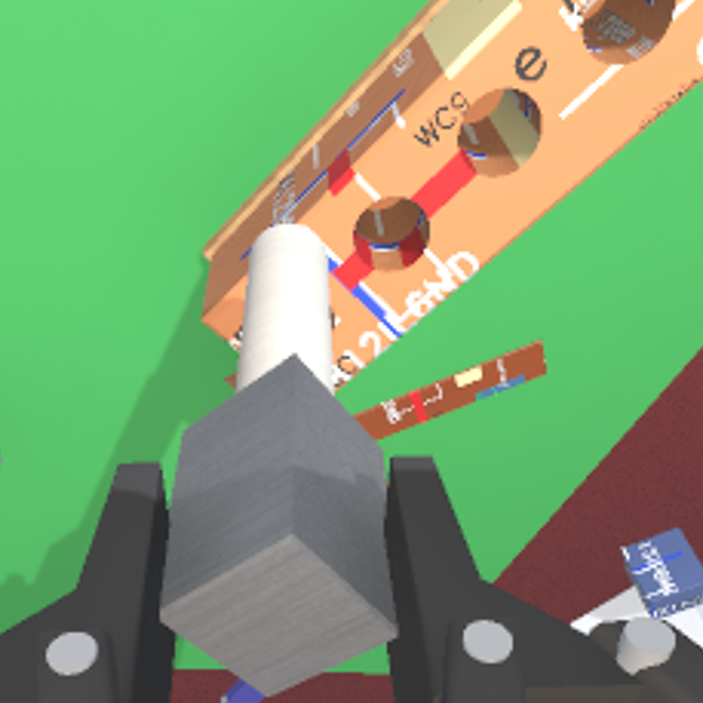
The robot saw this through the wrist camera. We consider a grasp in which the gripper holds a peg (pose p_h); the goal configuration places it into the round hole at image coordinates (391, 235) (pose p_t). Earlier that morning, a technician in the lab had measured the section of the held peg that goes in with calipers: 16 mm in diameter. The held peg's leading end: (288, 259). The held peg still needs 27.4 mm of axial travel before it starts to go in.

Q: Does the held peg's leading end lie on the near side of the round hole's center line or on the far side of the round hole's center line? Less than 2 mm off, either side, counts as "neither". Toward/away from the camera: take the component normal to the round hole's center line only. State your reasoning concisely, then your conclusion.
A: Tip at (288, 259), round hole at (391, 235)
Gap along the axis ≈ 27.4 mm
Pushed straight in, it lands at (288, 208)
Its miss has a component of 43.0 px to the near side
Scale that way ≈ 4.3 px/mm
Offset = 43.0 / 4.3 = 10.0 mm
Answer: Near side

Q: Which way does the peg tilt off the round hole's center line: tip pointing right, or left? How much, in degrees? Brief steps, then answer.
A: Tip at (288, 259)
50 mm back along its center line: (284, 400)
If it were straight, that would be at (288, 392)
The difference has a component of 5.3 px left
At about 6.27 px/mm, that's 5.3 / 6.27 = 0.8 mm
Its rear end leans asin(0.8 / 50) = 1° that way, so its tip points right
Answer: Right, 1°

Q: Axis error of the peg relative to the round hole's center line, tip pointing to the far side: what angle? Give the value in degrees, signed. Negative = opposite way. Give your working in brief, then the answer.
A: If it were straight, the peg would be seen about 24° from end-on
It's seen about 25° from end-on
Its rear end leans 25 - 24 = 1° to the far side, so its tip points to the near side
Answer: -1
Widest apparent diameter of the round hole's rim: 80 px
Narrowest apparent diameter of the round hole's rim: 73 px
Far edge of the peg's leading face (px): (293, 289)
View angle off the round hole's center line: 23°
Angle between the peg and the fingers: 2°
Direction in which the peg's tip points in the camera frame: [0.01, -0.70, 0.72]
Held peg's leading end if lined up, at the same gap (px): (403, 288)
